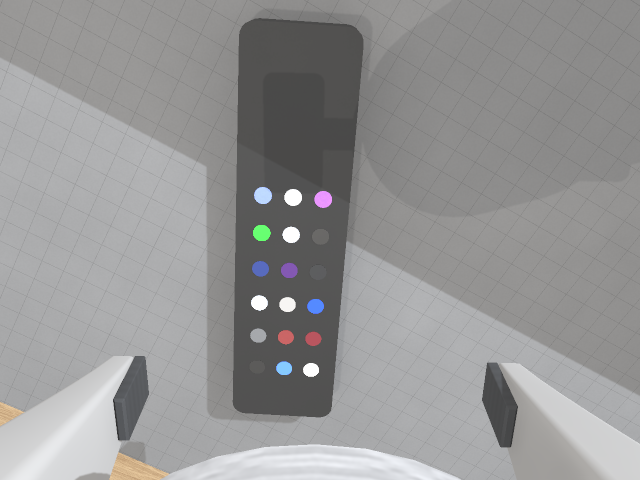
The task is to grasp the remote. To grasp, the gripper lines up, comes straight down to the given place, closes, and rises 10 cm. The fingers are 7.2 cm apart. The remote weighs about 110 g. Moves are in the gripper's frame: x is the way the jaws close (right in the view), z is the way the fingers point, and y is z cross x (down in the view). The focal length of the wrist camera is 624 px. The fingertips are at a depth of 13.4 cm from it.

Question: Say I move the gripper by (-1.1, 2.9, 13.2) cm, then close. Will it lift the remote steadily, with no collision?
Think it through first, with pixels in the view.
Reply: Open fingertips: (207, 256) and (375, 259)
Their height above the table: 1.0 cm
Way in: clear.
The fingers overlap it by 0.8 cm from their tips.
Width at the pads: 4.5 cm
Once gripped, the pads press on it head-on.
Weight: about 110 g
Center of mass: (291, 235), 1.0 cm horizontally from the middle of where it's gripped
The pads can hold that.
Answer: Yes.

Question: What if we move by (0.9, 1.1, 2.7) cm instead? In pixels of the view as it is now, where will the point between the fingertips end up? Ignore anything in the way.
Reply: (350, 353)

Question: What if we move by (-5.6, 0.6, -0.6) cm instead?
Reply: (45, 414)

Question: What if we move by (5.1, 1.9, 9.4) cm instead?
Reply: (456, 276)

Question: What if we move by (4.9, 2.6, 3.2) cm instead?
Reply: (491, 392)

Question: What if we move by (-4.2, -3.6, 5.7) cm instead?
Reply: (168, 147)
